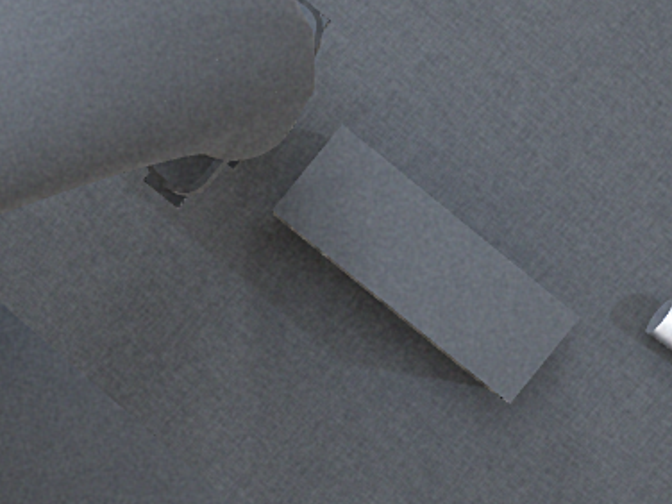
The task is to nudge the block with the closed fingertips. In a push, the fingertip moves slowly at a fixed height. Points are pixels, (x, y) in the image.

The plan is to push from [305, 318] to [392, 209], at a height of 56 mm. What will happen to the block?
It slides, and turns clockwise by about 30° (seen from above).
